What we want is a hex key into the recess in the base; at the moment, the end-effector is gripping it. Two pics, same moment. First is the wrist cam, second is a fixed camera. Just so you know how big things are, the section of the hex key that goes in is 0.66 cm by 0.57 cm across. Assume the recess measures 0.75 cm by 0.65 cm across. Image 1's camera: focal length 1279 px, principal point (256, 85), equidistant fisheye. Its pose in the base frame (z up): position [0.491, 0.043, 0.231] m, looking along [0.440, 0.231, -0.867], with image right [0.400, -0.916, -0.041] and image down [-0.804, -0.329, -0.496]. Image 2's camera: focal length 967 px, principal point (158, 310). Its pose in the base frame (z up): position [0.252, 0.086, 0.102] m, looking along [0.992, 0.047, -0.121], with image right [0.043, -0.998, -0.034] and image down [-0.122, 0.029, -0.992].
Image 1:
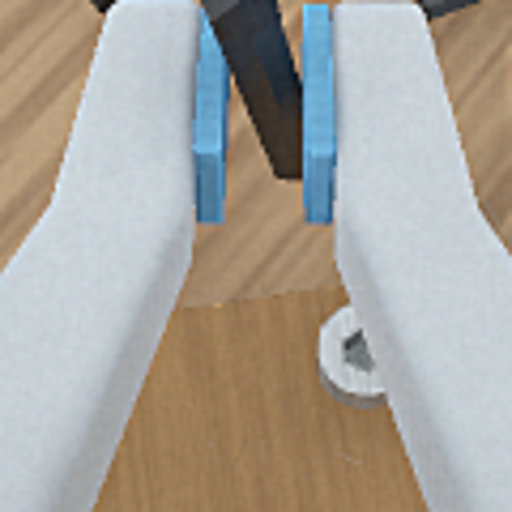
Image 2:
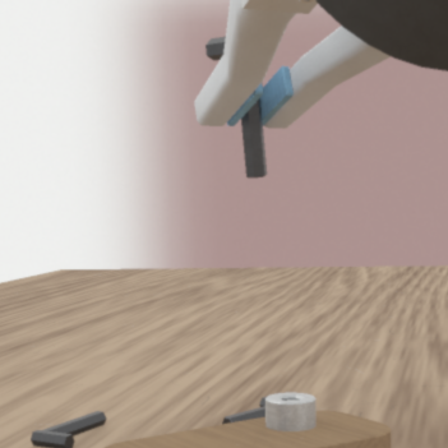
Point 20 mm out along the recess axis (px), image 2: (289, 334)
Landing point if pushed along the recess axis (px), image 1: (301, 352)
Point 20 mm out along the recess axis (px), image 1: (372, 303)
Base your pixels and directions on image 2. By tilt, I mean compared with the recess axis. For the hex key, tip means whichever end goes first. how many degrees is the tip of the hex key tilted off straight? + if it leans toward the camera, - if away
-7.7°
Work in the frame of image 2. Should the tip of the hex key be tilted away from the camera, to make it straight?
No
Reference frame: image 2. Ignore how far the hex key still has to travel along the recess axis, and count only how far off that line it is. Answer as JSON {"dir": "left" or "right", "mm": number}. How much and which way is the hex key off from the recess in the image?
{"dir": "left", "mm": 8.9}
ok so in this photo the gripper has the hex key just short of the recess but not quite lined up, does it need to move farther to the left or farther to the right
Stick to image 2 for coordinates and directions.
farther to the right
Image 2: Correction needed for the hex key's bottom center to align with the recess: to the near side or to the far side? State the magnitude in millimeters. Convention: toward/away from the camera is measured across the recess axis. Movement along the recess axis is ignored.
Far side, 5.4 mm
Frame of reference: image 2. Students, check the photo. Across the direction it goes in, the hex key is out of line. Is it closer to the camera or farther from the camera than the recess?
Closer
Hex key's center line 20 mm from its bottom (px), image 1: (267, 81)
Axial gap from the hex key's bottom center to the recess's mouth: 69.1 mm
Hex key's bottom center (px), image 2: (256, 176)
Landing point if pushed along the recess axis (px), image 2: (261, 401)
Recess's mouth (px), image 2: (290, 397)
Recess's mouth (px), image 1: (367, 346)
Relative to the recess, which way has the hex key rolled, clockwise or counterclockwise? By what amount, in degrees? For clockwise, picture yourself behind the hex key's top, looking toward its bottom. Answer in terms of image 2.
Counterclockwise, 11.5°
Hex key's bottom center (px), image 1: (295, 157)
